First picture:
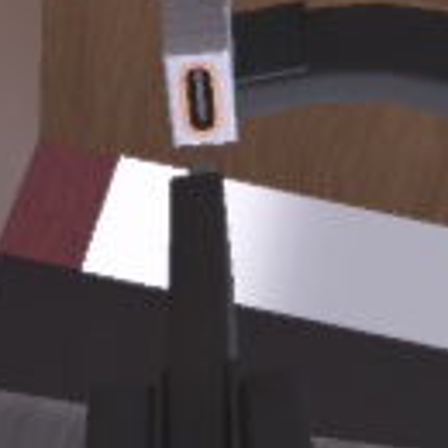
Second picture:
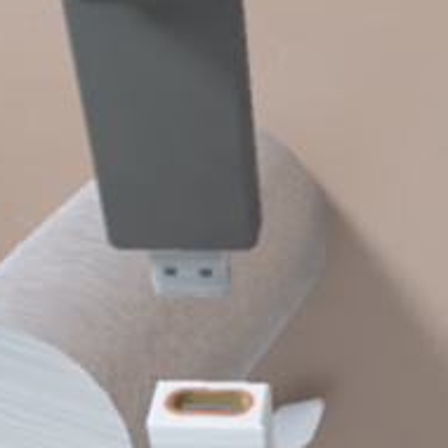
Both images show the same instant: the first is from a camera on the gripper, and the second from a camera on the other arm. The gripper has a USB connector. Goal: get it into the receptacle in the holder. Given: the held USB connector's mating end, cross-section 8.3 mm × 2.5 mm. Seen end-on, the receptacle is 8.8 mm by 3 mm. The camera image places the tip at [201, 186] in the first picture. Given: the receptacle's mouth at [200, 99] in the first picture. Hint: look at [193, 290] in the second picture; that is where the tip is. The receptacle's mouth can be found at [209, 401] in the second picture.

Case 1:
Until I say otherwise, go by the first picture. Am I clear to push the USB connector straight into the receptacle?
Yes. It's lined up and straight, so slide it straight in.
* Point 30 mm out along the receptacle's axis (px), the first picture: [202, 273]
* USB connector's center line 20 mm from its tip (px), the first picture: [203, 315]
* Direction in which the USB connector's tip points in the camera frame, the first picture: [-0.06, -0.57, 0.82]
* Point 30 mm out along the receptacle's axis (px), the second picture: [178, 177]
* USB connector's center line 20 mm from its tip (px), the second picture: [170, 121]
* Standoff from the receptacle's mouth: 16 mm
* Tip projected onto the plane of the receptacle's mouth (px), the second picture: [209, 401]
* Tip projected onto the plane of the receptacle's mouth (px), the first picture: [200, 99]
